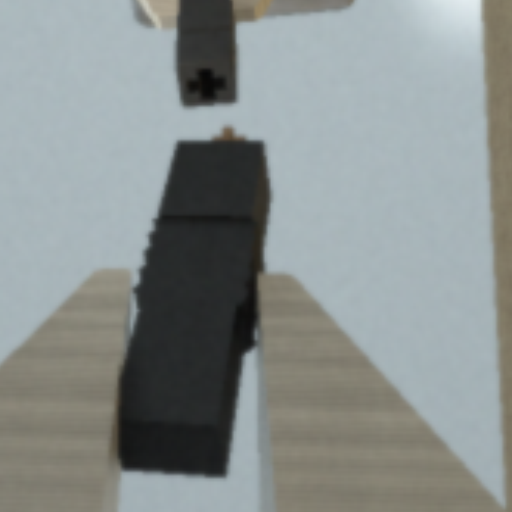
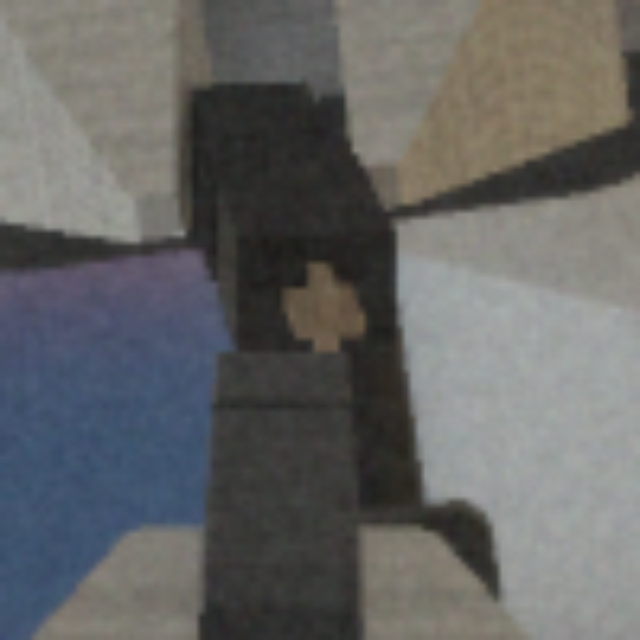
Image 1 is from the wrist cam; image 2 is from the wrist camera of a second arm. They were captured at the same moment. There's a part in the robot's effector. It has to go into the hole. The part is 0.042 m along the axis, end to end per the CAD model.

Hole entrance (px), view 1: [206, 84]
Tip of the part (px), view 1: [230, 139]
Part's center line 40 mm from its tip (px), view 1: [171, 430]
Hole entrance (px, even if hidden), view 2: [281, 411]
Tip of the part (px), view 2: [330, 327]
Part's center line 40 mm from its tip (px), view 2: [249, 130]
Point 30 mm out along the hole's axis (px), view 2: [281, 210]
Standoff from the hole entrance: 10.9 mm
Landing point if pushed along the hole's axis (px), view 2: [334, 409]
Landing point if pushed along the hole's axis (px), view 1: [229, 83]

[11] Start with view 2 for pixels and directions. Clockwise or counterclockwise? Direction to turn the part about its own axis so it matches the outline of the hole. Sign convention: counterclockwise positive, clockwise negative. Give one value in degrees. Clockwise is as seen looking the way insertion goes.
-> -1

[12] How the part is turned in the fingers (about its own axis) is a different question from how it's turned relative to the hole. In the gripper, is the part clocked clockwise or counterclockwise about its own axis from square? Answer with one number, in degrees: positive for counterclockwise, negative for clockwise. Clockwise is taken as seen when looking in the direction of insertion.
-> 9

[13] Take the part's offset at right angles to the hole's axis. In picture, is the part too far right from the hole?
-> Yes

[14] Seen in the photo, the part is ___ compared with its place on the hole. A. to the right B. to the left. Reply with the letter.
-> A

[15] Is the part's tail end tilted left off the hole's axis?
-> Yes

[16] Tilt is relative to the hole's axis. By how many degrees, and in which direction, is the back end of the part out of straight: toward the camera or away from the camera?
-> 2°, away from the camera

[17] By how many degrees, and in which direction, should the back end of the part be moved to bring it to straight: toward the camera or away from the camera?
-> 2°, toward the camera

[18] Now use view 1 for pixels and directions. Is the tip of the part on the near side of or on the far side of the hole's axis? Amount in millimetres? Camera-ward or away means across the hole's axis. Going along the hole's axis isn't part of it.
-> Near side, 0.3 mm
